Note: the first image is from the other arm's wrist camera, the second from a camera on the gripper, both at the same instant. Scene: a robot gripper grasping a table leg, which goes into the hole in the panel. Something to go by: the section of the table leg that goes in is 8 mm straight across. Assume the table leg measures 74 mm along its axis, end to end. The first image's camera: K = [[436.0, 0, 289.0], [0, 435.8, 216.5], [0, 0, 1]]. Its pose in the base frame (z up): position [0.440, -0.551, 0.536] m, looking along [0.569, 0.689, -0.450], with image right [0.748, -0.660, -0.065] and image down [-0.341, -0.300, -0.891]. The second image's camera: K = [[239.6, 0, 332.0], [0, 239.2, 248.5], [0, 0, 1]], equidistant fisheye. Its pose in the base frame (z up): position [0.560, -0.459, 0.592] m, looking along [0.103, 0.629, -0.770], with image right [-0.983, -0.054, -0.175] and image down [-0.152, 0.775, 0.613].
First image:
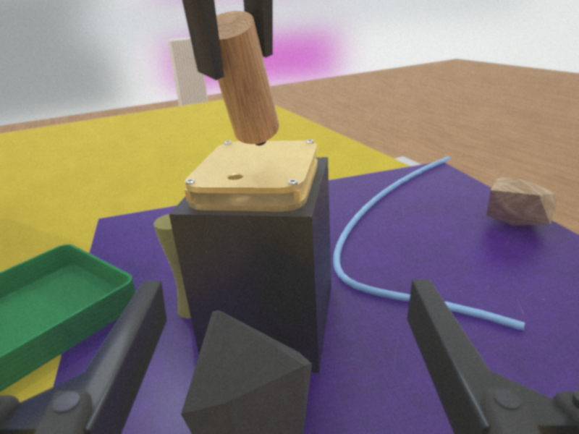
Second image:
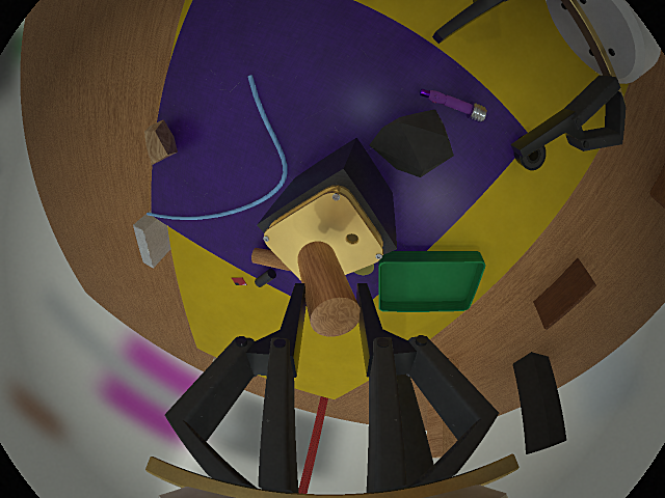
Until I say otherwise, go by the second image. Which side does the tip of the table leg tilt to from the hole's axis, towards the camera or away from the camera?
Away
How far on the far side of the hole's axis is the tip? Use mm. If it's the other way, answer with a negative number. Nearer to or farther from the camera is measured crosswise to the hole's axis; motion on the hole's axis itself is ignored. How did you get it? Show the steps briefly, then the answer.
The second image: tip at (314, 252), hole at (352, 239)
The first image: tip at (260, 141), hole at (235, 176)
Let g be the gap along the axis, d the offset away from the second image's camera, and s the offset to the right in the second image
s ≈ -24.1 mm
In the second image it looks 14.6 mm out along the axis: 0.59 g + 0.8 d + 0.09 s = 14.6
In the first image it looks 18.8 mm out along the axis: 0.93 g + 0.33 d - 0.14 s = 18.8
Solving: g = 12.4 mm, d = 11.8 mm
So: 11.8
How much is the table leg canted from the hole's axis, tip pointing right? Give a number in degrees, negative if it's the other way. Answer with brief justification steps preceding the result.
Tip at (314, 252)
50 mm back along its center line: (326, 290)
If it were straight, that would be at (295, 305)
The difference has a component of 27.1 px right
At about 1.76 px/mm, that's 27.1 / 1.76 = 15.4 mm
Its tail end leans asin(15.4 / 50) = 18° that way, so its tip points left
So: -18
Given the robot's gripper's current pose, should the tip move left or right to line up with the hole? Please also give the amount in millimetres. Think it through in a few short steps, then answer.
Tip at (314, 252), hole at (352, 239)
Gap along the axis ≈ 12.4 mm
Pushed straight in, it lands at (318, 242)
Its miss has a component of 31.8 px left
Scale that way ≈ 1.32 px/mm
Offset = 31.8 / 1.32 = 24.1 mm
So: Right, 24.1 mm
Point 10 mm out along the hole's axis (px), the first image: (233, 159)
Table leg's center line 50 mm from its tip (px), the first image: (240, 68)
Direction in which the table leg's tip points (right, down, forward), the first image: [0.16, 0.61, 0.78]
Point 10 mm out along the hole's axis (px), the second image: (350, 247)
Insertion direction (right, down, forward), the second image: [0.18, -0.61, 0.77]
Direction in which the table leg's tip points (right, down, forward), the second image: [-0.20, -0.41, 0.89]
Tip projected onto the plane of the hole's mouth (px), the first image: (262, 161)
